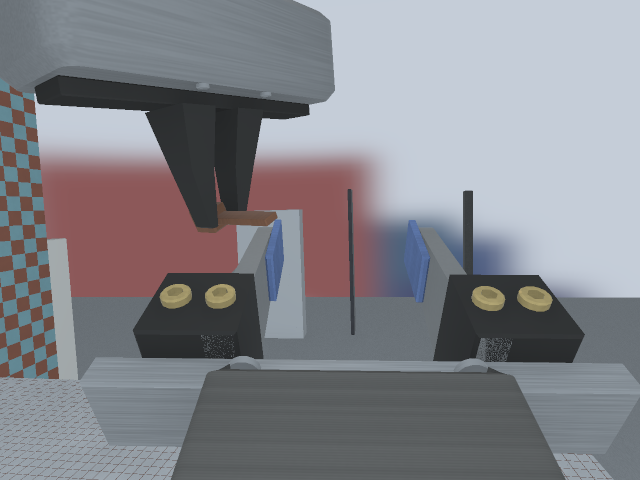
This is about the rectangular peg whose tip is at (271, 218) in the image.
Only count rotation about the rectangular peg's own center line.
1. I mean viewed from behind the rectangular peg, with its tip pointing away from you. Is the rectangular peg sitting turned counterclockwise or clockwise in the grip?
Clockwise

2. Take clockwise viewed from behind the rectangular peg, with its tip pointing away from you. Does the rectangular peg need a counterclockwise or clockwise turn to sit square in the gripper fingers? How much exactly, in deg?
20 degrees counterclockwise

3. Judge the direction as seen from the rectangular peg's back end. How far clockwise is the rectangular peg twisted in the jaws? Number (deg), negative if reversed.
20
